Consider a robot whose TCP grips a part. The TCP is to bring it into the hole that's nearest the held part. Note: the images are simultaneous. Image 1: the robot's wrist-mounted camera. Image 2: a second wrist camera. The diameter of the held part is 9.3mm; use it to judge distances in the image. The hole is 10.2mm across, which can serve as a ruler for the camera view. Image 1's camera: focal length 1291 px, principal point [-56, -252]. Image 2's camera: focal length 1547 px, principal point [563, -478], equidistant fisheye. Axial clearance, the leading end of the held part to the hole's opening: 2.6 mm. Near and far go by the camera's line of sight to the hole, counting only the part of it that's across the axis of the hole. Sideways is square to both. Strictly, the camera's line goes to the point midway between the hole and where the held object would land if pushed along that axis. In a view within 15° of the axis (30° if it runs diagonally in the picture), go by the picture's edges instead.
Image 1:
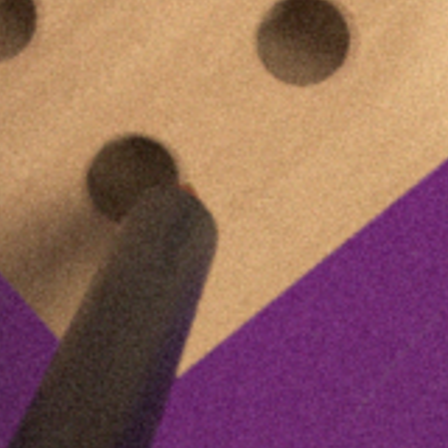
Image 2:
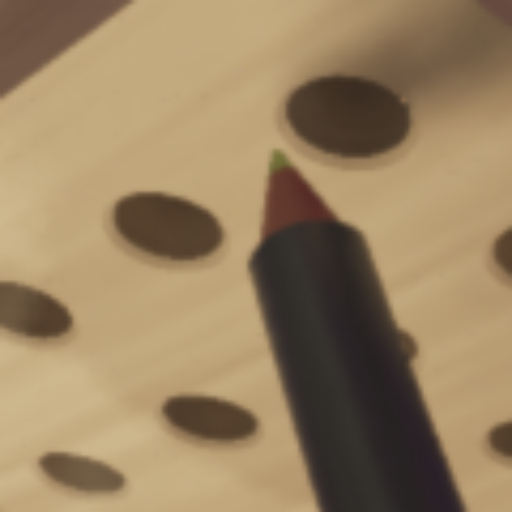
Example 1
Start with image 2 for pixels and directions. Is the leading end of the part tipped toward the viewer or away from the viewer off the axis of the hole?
away
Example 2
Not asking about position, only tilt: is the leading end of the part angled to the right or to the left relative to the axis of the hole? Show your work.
Leading end at [276, 153]
30 mm back along its center line: [375, 462]
If it were straight, that would be at [220, 475]
The difference has a component of 151.2 px to the right
At about 15.06 px/mm, that's 151.2 / 15.06 = 10.0 mm
Its rear end leans asin(10.0 / 30) = 19° that way, so its leading end points to the left
So: left
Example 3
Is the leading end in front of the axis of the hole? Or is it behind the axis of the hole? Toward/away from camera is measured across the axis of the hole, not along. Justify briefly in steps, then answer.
Image 2: leading end at [276, 153], hole at [347, 124]
Image 1: leading end at [189, 186], hole at [134, 183]
Let g be the gap along the axis, d the offset away from image 2's camera, and s the offset to the right in image 2
s ≈ -5.2 mm
In image 2 it looks 3.2 mm out along the axis: 0.75 g + 0.66 d + 0.02 s = 3.2
In image 1 it looks 2.0 mm out along the axis: 0.42 g - 0.76 d - 0.49 s = 2.0
Solving: g = 2.5 mm, d = 2.1 mm
So: behind
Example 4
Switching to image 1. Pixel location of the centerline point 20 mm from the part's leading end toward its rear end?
[153, 273]
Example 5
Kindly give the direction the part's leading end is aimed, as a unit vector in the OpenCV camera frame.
[0.34, -0.08, 0.94]
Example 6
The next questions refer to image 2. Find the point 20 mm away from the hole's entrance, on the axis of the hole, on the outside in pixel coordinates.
[319, 326]
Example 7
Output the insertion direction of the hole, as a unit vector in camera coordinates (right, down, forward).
[0.00, -0.44, 0.90]
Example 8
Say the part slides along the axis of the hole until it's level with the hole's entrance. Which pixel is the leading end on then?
[281, 129]
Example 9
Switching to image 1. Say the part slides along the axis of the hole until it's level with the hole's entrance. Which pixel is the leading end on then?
[185, 176]
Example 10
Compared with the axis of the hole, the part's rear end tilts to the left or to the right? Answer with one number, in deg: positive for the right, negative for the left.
-18
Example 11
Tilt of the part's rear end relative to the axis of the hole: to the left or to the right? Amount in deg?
18 degrees left
